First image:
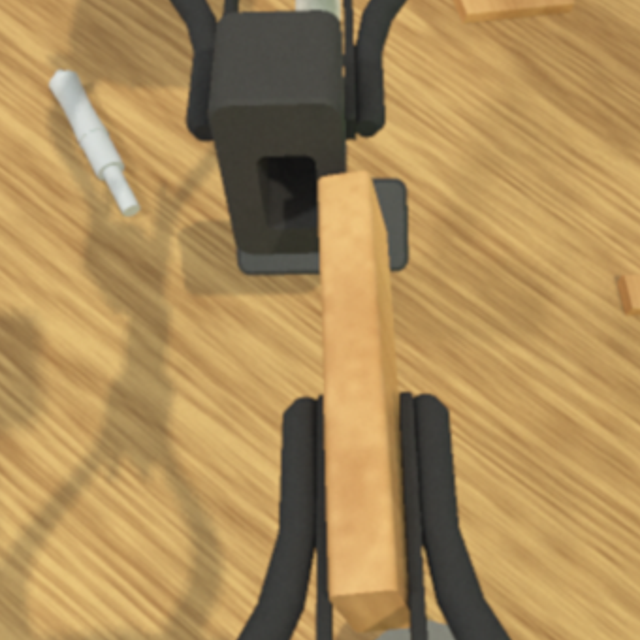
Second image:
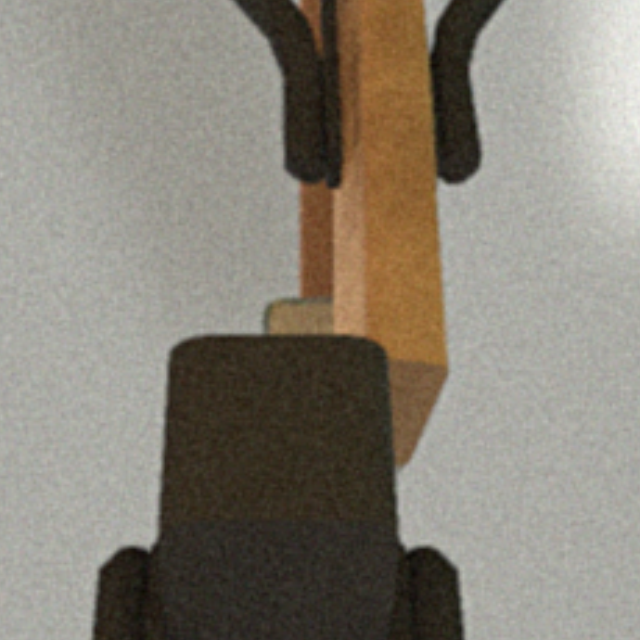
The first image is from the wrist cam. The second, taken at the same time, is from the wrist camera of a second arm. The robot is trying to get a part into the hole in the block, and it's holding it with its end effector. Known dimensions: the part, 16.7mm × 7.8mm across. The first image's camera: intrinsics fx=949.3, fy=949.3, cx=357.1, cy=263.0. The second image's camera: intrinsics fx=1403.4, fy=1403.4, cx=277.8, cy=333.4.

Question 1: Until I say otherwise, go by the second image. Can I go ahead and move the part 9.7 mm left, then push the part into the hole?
Not yet. Twist the part 10 degrees clockwise, as seen from its tail end. Then make that move, and push it straight in.

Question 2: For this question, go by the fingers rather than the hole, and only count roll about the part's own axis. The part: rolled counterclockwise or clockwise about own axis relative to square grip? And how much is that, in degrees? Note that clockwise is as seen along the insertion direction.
10 degrees counterclockwise
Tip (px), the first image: (353, 208)
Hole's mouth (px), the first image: (289, 194)
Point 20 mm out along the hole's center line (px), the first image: (286, 303)
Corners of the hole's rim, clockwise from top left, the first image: (254, 156), (315, 154), (321, 228), (266, 229)
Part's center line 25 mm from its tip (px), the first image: (361, 352)
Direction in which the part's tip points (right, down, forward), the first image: [-0.04, -0.82, 0.57]
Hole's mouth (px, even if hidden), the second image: (285, 442)
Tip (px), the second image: (389, 414)
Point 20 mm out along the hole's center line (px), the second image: (285, 281)
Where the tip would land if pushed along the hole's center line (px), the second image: (390, 441)
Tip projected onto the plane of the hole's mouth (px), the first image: (353, 192)

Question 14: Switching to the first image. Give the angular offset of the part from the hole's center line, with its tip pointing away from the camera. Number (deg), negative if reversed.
0

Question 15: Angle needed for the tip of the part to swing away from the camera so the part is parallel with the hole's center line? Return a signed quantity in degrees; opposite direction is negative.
0
